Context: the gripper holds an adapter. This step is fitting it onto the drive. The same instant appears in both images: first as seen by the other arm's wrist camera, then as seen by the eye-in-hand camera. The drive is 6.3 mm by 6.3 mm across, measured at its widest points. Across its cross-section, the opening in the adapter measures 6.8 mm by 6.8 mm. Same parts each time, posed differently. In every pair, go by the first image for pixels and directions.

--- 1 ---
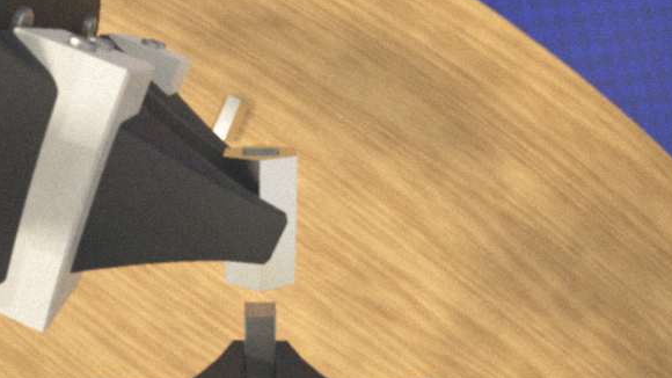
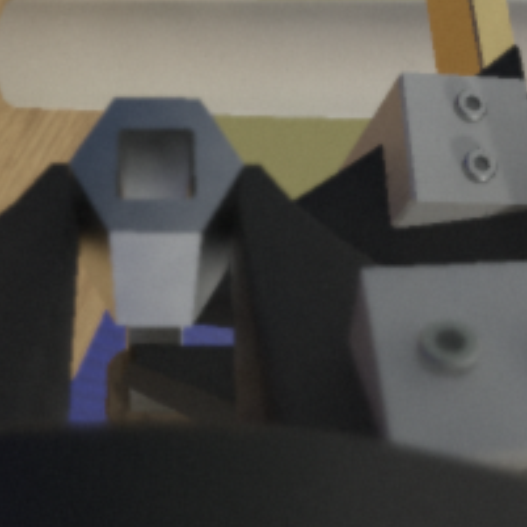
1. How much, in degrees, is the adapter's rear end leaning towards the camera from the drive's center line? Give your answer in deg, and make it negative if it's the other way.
0.0
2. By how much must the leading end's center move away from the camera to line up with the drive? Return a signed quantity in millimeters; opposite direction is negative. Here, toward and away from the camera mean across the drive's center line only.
0.0
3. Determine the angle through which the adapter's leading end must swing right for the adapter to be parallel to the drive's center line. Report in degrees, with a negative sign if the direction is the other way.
0.0
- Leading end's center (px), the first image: [260, 276]

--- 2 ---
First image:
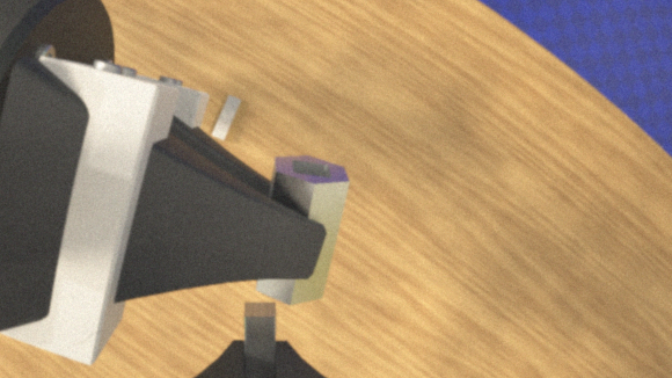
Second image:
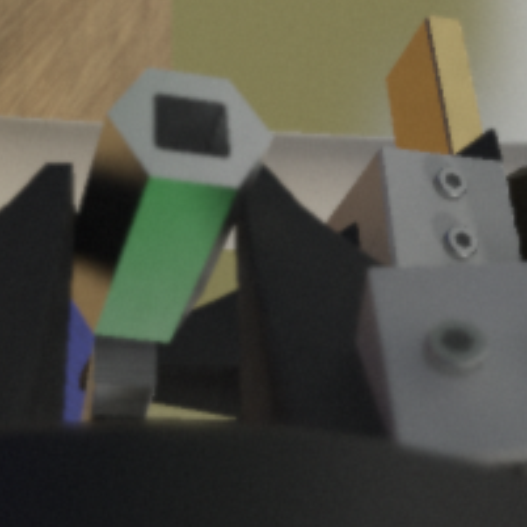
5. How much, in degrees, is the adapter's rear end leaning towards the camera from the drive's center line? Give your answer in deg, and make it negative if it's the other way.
6.8
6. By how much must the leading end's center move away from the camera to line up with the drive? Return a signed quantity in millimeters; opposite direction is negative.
-0.2
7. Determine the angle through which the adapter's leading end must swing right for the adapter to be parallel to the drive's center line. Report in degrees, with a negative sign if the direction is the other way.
8.4
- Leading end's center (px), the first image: [288, 285]

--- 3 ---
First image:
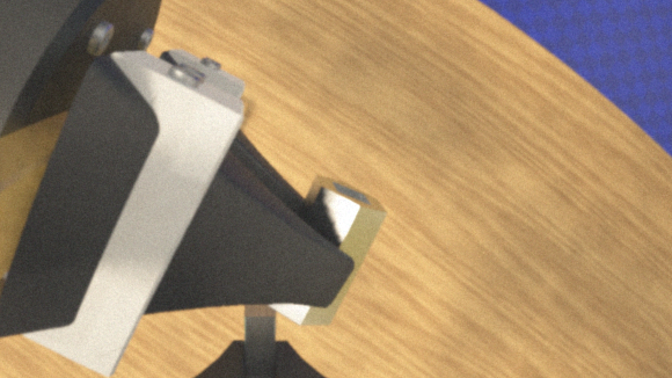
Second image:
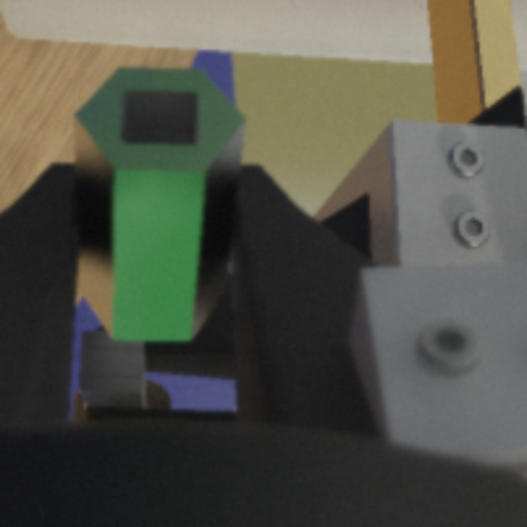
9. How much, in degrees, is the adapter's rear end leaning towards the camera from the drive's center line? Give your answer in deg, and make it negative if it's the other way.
0.1
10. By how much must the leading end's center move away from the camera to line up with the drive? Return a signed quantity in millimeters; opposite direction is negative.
3.5
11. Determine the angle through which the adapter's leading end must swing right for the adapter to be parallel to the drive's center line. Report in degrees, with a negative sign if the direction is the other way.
22.2
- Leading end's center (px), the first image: [296, 306]

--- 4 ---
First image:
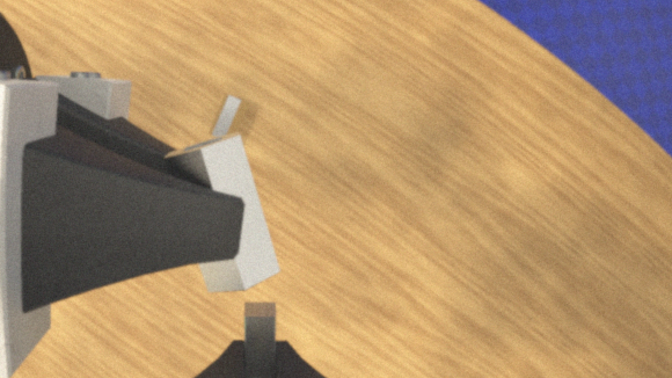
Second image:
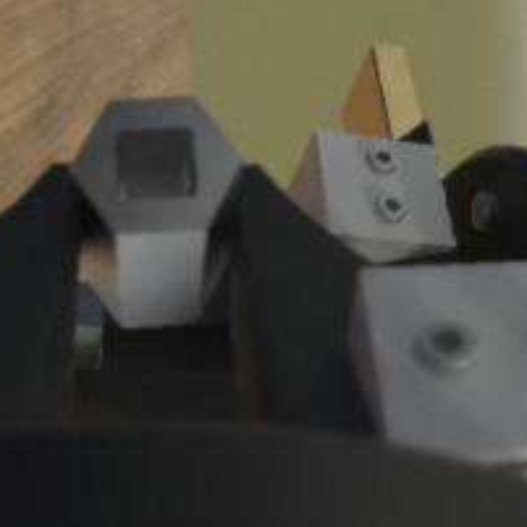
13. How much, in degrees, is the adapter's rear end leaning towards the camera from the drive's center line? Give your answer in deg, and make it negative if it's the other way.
-4.0
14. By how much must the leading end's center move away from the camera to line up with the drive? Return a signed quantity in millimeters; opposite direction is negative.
8.0
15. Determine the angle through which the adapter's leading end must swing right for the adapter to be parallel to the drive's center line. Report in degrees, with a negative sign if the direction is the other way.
-16.0
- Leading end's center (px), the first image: [243, 276]

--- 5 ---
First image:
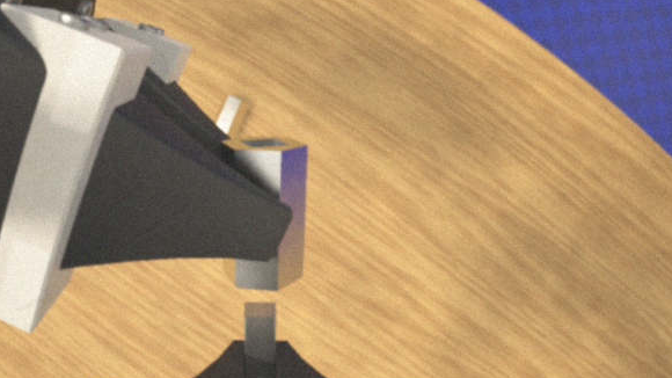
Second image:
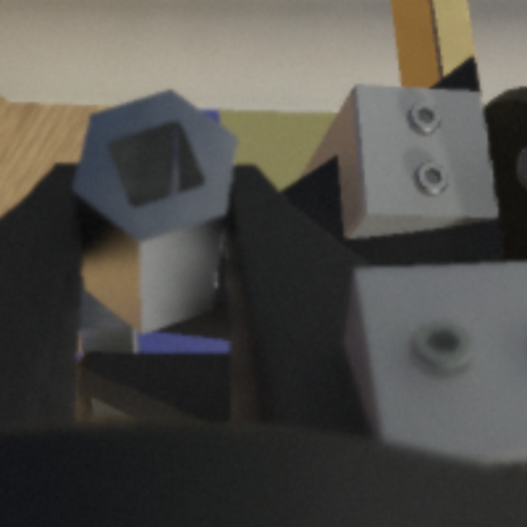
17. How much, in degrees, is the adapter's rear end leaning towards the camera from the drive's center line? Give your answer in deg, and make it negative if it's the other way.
0.3
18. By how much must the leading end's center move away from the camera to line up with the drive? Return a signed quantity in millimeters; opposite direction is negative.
5.4
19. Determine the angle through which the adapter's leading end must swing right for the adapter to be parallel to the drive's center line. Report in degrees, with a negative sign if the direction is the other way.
0.5
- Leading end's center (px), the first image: [262, 275]
